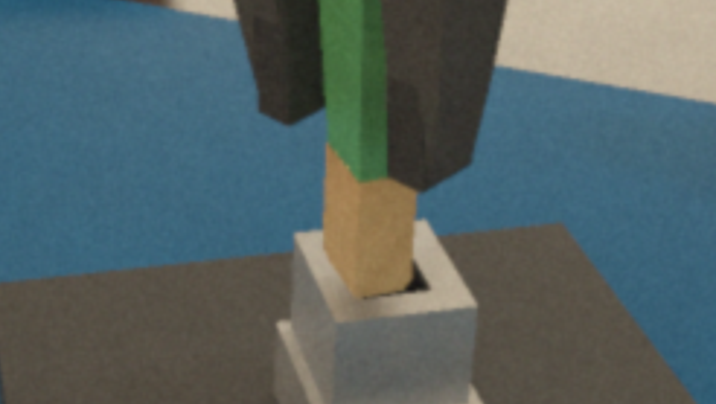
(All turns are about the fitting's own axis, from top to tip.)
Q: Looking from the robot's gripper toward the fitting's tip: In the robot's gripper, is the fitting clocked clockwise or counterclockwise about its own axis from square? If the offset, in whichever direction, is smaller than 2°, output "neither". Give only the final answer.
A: Clockwise
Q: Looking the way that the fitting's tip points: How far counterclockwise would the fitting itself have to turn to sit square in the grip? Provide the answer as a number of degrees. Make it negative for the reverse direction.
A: 24.1
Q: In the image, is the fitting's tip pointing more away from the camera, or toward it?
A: Away
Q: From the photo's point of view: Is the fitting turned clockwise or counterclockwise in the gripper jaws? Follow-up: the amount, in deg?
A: 24.1° clockwise
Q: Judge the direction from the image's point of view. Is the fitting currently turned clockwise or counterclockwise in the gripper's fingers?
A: Clockwise
